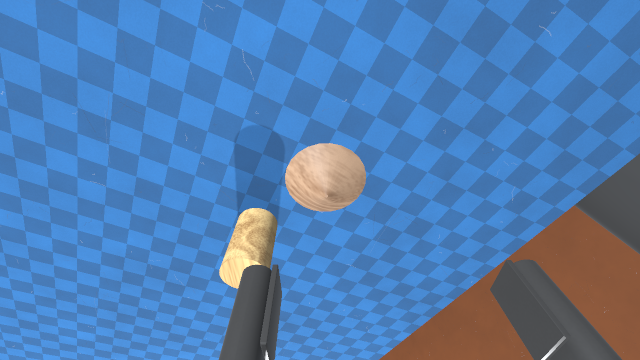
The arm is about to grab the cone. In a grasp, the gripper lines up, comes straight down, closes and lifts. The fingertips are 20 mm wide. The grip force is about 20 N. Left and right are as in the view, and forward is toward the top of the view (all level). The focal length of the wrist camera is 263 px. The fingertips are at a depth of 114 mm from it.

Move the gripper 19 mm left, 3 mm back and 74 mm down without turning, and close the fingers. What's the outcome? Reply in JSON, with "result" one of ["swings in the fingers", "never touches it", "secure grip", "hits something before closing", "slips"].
{"result": "slips"}
